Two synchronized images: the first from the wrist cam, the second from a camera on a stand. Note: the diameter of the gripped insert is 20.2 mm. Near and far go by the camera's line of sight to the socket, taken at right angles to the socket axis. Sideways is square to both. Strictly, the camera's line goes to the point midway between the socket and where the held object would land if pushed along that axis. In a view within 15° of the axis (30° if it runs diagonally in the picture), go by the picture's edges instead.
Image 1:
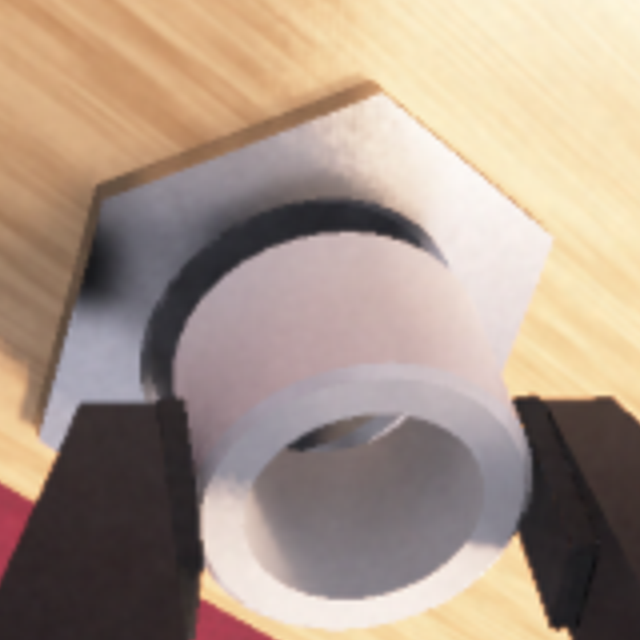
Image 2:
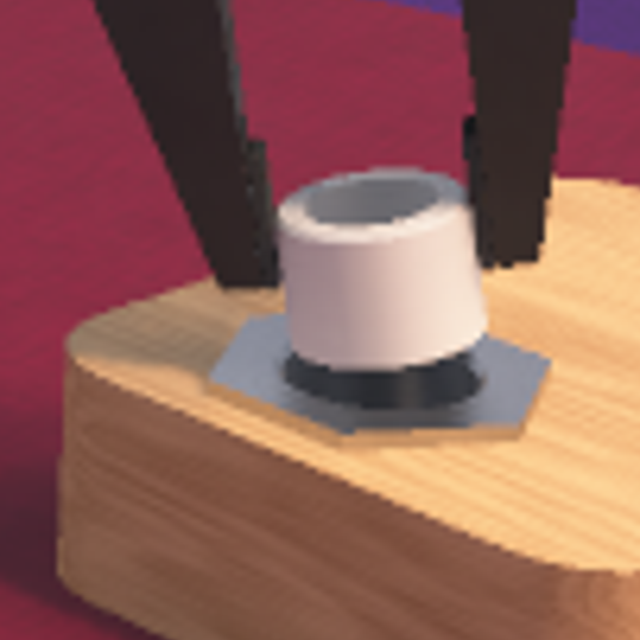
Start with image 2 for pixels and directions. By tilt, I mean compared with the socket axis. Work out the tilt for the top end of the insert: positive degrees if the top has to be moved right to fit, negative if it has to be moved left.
+10°
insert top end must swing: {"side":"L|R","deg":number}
{"side":"R","deg":10}
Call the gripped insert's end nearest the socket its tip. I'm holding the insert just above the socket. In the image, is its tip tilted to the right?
Yes
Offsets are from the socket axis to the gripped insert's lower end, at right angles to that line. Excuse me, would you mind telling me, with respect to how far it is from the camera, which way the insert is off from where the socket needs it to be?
Too far from the camera
